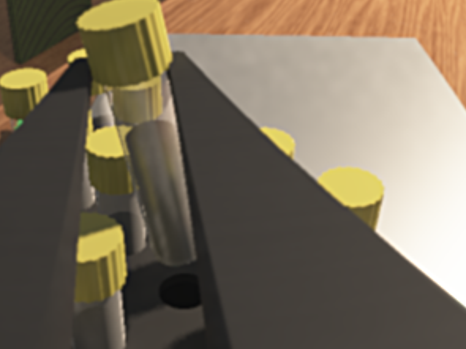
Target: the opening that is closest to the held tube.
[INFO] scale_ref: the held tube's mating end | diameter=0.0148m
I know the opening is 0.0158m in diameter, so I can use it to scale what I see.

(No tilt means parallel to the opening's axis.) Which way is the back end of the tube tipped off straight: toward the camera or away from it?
The back end is tipped toward the camera.

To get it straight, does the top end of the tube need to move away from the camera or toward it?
Away

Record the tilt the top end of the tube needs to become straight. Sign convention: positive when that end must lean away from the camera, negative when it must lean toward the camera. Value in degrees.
3°

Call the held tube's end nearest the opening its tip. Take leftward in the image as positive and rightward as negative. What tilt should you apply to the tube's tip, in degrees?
10°

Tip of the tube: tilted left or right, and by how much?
Right by 10°

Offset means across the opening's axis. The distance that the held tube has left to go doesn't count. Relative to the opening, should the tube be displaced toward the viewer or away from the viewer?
Away from the viewer

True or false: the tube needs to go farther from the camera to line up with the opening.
True

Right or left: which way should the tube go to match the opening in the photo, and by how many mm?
Right, 1 mm

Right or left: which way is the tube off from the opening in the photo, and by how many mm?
Left, 1 mm
